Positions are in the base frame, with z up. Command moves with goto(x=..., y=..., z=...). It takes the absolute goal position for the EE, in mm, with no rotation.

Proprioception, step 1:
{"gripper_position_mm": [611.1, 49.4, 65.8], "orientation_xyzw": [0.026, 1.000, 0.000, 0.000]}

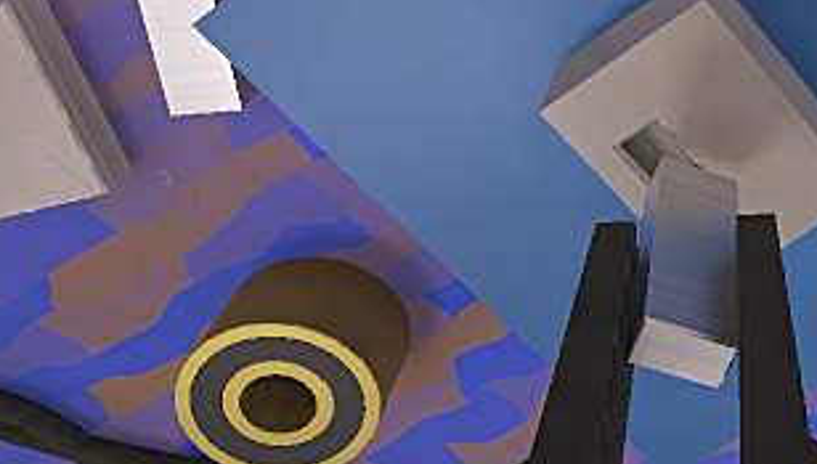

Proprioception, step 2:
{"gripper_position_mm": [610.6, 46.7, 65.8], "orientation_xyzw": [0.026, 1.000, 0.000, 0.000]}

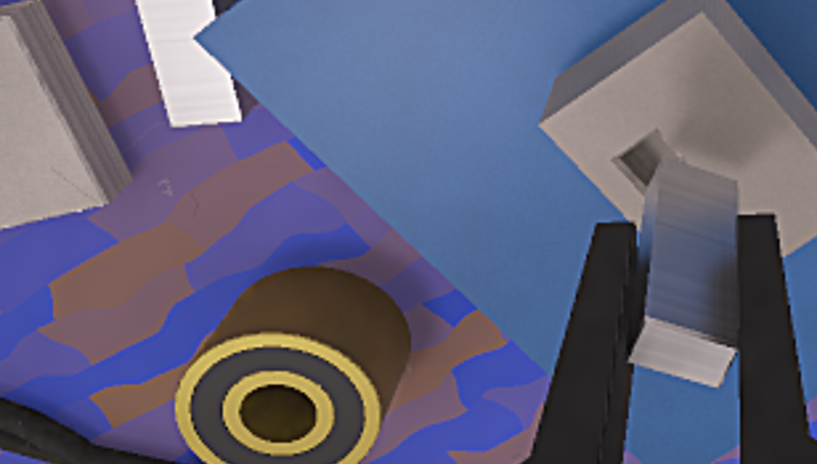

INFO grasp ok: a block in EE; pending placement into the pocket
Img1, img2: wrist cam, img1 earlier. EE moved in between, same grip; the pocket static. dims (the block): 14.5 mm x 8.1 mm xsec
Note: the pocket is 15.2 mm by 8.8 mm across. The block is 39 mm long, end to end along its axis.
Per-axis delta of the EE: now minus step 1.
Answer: [-0.5, -2.7, 0.0]
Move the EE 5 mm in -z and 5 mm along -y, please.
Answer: goto(x=610.6, y=41.7, z=60.8)
